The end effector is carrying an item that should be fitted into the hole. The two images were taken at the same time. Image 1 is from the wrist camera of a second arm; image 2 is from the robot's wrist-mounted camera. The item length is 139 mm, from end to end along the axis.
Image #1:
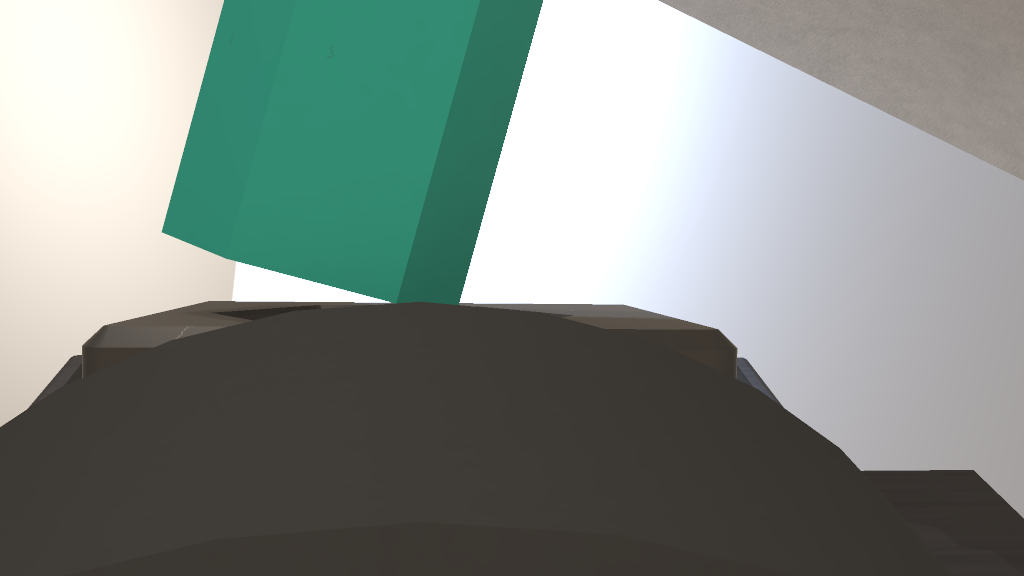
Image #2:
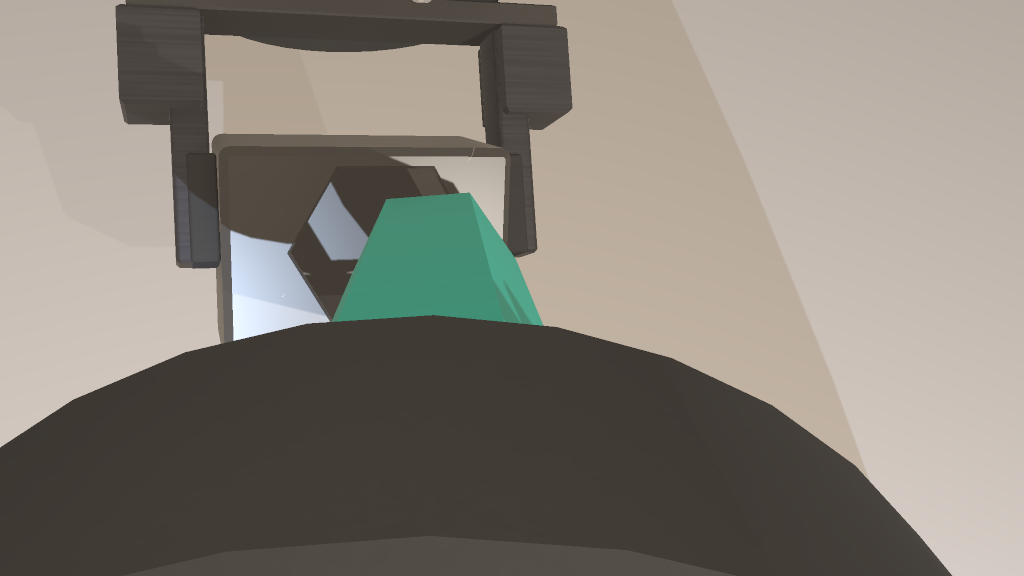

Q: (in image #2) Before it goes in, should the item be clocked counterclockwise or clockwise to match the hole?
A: clockwise
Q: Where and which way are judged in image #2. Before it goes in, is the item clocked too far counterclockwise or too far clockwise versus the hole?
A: counterclockwise
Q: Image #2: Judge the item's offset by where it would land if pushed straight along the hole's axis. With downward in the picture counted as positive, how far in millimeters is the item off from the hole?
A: +4 mm
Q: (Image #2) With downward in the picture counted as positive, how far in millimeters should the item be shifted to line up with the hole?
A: -4 mm
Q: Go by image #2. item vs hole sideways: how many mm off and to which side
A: 11 mm, right
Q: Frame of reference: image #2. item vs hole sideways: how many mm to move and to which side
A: 11 mm, left
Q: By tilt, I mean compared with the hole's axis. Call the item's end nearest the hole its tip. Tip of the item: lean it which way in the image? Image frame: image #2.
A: Left
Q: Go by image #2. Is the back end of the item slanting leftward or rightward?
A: It slants leftward.
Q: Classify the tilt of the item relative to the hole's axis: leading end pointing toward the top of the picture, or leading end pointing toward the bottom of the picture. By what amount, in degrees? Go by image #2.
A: 1° down
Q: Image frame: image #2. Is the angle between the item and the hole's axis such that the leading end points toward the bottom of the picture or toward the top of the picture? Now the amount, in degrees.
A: 1° down
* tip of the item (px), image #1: (313, 272)
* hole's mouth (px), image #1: (395, 314)
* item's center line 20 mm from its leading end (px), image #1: (352, 130)
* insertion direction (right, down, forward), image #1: [-0.01, 1.00, 0.04]
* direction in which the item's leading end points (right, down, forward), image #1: [-0.27, 0.96, 0.02]
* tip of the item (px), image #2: (434, 266)
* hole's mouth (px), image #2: (385, 250)
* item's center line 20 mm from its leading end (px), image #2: (434, 283)
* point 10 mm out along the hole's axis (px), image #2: (394, 258)
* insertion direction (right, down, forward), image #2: [-0.32, -0.23, 0.92]
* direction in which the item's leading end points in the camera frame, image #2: [-0.07, -0.22, 0.97]
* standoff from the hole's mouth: 5 mm
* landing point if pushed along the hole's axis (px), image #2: (429, 262)
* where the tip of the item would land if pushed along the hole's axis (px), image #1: (313, 311)
